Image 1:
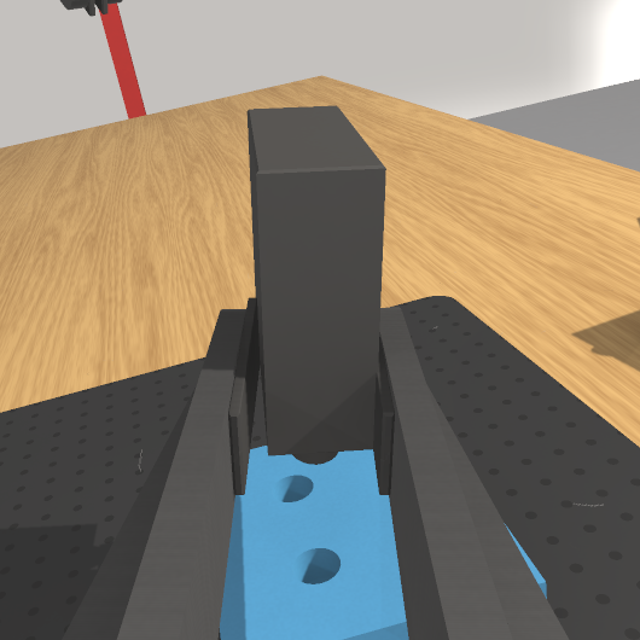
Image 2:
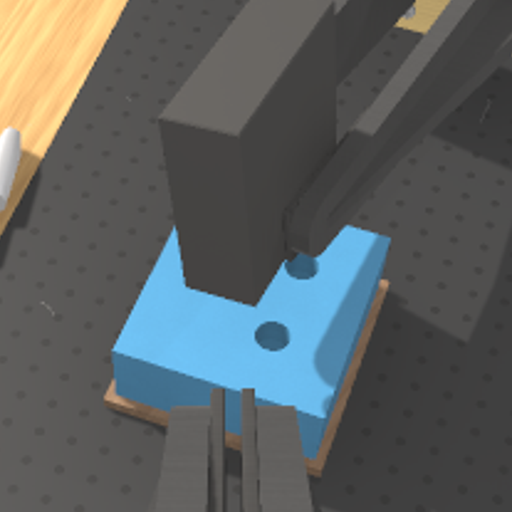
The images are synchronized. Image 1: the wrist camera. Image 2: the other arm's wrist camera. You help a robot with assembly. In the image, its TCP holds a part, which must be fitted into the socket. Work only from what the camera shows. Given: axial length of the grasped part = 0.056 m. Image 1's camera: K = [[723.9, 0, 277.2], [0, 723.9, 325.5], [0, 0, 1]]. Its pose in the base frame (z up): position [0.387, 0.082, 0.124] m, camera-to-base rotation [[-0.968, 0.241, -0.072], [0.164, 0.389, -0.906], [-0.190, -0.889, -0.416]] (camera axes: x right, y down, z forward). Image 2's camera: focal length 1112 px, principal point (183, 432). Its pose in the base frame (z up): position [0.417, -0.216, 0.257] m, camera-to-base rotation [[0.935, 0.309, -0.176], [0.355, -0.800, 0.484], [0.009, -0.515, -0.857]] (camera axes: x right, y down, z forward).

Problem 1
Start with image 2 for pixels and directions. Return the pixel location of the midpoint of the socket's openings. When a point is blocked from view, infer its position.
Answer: (287, 300)
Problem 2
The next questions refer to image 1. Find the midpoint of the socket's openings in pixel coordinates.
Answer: (303, 524)
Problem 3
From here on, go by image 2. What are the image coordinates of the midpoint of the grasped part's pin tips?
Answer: (265, 255)
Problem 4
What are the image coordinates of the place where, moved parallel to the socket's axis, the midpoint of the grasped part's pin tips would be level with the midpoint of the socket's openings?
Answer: (259, 309)
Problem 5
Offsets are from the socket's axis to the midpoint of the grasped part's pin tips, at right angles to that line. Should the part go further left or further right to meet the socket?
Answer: right
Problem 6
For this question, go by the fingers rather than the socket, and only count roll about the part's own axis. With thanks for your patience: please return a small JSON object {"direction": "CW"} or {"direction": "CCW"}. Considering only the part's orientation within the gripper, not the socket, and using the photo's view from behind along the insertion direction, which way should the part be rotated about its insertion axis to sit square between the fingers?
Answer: {"direction": "CW"}
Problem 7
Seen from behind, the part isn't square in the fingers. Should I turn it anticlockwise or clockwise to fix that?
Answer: clockwise
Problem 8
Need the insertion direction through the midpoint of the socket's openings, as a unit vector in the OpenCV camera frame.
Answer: [-0.01, 0.52, 0.86]
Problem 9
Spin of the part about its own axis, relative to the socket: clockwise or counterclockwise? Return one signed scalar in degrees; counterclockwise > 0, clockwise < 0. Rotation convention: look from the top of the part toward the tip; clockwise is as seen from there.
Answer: -6
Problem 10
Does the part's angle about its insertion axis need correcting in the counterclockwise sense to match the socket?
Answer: Yes.
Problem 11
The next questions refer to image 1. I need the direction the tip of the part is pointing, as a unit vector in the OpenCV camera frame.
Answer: [0.03, 0.89, 0.45]
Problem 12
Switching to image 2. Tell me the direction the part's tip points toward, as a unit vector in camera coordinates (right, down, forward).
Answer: [0.12, 0.60, 0.79]
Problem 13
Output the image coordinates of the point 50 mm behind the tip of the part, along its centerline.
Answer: (251, 81)
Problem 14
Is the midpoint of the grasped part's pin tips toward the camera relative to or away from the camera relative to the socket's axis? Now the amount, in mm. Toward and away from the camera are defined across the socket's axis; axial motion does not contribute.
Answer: toward, 4.1 mm
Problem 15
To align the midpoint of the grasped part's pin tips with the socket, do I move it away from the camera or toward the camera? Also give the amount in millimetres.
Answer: away, 4.1 mm
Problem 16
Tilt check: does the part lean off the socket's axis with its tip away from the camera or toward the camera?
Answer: toward
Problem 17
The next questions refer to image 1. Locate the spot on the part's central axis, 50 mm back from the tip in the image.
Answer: (305, 168)
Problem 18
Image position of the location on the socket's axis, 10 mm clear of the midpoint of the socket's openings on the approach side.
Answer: (294, 485)
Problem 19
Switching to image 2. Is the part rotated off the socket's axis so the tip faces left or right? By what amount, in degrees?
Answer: right, 8 deg
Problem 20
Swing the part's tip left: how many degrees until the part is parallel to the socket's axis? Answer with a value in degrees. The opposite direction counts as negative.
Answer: 8
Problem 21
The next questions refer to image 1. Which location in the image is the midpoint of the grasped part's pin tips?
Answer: (307, 414)
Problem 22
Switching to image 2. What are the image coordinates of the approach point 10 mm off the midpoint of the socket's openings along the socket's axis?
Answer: (291, 276)
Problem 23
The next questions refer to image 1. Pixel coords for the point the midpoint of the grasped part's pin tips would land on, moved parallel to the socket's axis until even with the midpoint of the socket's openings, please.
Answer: (325, 500)
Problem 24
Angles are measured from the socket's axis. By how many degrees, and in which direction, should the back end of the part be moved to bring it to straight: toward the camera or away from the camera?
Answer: 3°, away from the camera
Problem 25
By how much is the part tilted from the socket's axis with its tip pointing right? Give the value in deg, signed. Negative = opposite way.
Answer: -9
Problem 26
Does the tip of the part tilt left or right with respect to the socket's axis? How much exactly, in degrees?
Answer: left, 9 deg
